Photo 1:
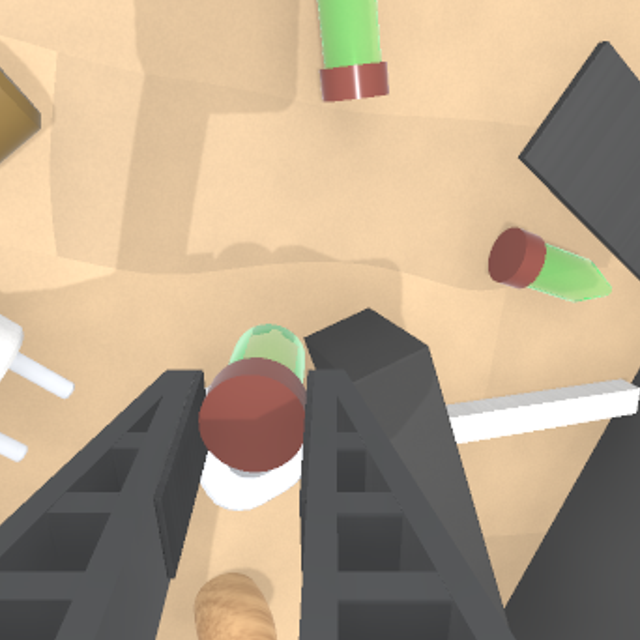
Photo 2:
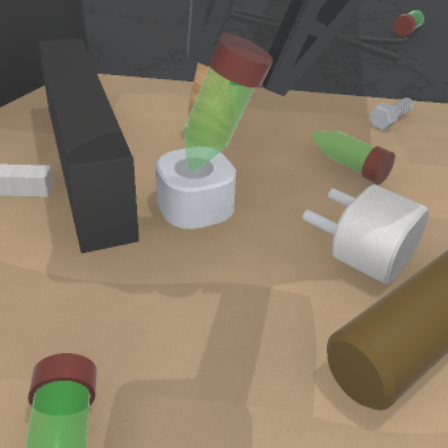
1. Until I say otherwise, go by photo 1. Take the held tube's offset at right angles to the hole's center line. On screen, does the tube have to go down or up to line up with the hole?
Down

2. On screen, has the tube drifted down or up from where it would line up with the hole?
Up

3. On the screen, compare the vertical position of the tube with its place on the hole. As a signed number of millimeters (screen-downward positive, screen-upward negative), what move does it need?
+39.0 mm

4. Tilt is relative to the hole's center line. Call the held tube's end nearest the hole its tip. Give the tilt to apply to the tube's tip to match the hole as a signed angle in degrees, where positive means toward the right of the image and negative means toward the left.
-20°

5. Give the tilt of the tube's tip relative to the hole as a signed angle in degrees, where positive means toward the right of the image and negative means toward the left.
+20°
